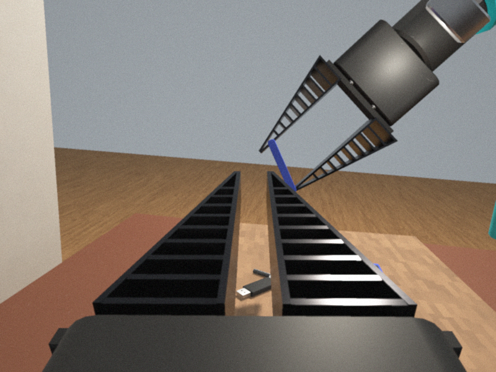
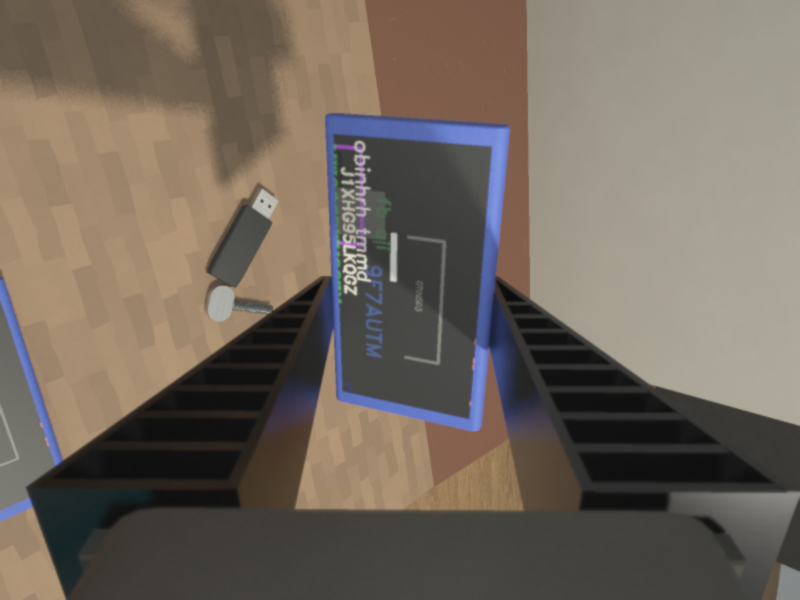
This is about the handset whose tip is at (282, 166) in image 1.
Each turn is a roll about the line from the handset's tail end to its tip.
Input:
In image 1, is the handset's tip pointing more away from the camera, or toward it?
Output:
Toward
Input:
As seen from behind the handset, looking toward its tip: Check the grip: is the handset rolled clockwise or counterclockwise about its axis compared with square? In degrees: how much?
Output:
Counterclockwise, 18 degrees
